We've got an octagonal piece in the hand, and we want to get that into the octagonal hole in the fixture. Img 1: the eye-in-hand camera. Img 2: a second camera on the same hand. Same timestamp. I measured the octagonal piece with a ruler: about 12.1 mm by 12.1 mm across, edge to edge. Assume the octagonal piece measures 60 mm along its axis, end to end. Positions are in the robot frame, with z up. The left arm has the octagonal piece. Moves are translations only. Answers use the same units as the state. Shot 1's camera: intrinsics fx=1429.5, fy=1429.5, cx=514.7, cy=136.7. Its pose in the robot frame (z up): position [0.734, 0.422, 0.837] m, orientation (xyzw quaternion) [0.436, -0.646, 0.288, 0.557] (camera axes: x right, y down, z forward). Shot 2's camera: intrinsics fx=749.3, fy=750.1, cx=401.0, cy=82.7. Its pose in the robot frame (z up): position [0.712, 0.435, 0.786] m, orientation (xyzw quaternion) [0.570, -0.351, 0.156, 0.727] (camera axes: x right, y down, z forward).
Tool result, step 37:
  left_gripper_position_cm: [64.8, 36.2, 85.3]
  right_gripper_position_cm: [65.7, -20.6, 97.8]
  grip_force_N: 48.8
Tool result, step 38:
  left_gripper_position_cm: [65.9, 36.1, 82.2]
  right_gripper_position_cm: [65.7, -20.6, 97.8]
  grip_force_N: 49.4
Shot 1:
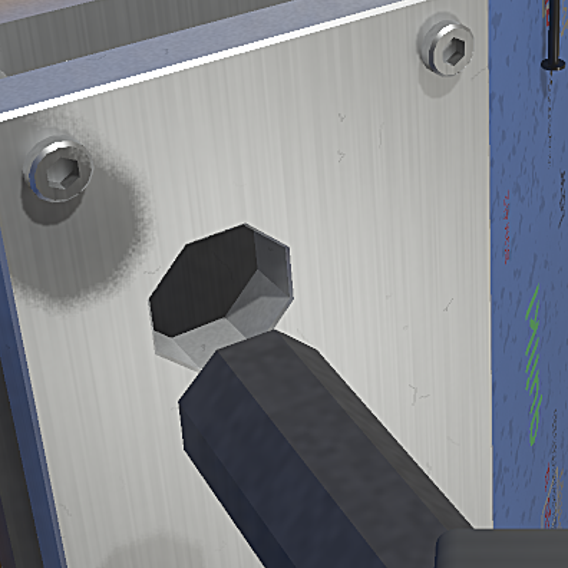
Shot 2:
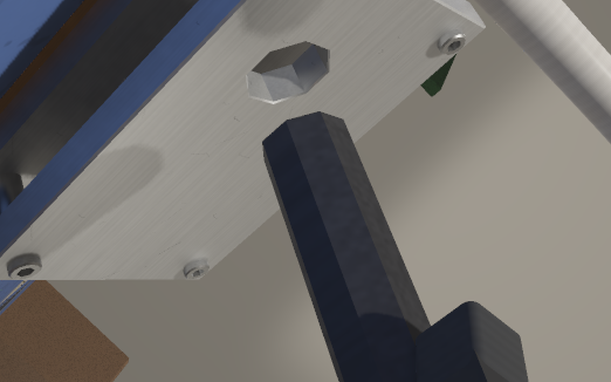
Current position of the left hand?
[65.9, 36.1, 82.2]
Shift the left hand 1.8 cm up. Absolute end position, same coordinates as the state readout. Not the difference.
[65.9, 36.1, 84.0]
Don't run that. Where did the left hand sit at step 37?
[64.8, 36.2, 85.3]
